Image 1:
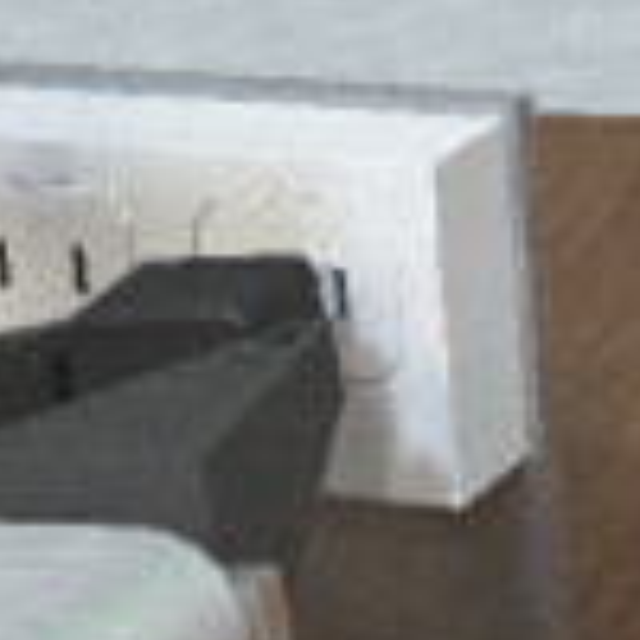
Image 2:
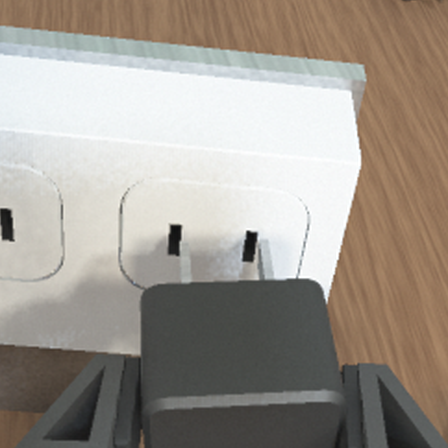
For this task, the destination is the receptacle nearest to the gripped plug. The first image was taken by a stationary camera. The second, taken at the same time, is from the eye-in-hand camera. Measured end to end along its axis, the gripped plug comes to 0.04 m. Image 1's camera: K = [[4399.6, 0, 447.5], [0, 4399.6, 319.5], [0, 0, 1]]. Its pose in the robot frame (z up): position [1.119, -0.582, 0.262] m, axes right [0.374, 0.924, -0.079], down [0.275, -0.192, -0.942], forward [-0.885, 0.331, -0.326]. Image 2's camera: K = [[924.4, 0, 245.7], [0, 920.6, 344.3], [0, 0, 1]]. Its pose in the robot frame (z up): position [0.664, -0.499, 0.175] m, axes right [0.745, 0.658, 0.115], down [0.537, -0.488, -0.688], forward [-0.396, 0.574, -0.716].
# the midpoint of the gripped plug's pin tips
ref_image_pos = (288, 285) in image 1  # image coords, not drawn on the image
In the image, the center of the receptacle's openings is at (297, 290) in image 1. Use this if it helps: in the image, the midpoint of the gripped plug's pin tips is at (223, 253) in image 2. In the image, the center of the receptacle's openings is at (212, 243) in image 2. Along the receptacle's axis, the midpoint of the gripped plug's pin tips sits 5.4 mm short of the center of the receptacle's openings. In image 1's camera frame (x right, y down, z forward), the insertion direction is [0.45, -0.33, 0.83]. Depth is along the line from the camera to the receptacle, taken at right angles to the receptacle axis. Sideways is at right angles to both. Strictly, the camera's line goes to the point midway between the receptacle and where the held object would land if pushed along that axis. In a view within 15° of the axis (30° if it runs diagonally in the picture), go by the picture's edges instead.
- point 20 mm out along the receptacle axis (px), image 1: (224, 339)
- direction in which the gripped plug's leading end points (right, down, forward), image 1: [0.37, -0.33, 0.87]
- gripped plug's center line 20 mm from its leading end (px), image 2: (233, 342)
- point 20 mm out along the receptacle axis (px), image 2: (209, 327)
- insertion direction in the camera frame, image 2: [0.00, -0.72, 0.69]
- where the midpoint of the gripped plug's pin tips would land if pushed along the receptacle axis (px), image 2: (224, 232)
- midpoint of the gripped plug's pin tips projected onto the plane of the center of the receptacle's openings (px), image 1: (307, 272)
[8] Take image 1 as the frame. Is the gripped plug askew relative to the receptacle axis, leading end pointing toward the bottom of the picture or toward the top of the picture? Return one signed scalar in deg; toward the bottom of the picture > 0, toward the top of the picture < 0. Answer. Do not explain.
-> -2.9
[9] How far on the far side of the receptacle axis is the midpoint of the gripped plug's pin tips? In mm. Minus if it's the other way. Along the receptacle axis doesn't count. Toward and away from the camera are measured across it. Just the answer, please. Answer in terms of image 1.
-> -3
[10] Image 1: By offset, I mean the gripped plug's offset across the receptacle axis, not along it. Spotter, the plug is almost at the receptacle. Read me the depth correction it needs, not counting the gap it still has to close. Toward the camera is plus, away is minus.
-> -3 mm
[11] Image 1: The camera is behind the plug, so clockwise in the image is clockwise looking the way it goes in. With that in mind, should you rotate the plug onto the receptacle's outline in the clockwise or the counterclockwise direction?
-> Rotate it in the clockwise direction.
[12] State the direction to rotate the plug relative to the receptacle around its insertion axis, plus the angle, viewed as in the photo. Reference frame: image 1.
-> clockwise, 5.1°
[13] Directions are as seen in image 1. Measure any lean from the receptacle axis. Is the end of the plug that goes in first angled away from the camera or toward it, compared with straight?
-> away
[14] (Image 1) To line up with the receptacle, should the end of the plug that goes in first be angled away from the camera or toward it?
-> toward
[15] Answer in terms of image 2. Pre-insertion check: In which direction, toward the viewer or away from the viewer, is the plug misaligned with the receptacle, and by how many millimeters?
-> Toward the viewer, 3 mm
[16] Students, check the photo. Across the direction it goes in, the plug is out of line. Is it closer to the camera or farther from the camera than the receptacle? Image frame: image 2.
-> Closer
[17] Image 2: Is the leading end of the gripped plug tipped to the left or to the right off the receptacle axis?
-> left
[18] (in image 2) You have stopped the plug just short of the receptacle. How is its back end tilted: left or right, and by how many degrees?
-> Right, 5.0°
